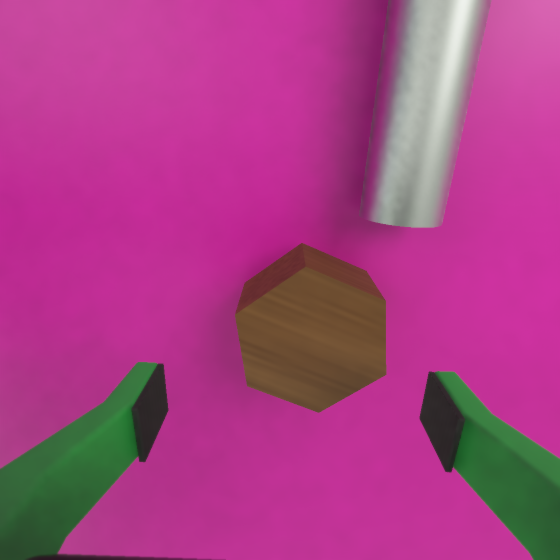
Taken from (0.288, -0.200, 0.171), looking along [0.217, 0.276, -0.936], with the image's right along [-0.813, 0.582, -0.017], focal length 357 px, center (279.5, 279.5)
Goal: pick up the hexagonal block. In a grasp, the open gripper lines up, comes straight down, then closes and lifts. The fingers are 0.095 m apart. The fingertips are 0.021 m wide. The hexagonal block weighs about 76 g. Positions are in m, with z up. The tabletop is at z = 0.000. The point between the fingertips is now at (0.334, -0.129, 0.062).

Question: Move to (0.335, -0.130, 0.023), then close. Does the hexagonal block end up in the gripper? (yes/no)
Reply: yes

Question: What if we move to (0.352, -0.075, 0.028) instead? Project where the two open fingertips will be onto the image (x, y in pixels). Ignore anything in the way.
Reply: (231, 432) and (417, 438)

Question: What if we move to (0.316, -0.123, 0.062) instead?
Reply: (213, 373) and (475, 381)

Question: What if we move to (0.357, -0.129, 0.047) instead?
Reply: (137, 390) and (361, 397)

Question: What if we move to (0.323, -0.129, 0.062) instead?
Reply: (188, 373) and (449, 381)

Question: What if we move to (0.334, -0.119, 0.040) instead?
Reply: (197, 370) and (415, 377)
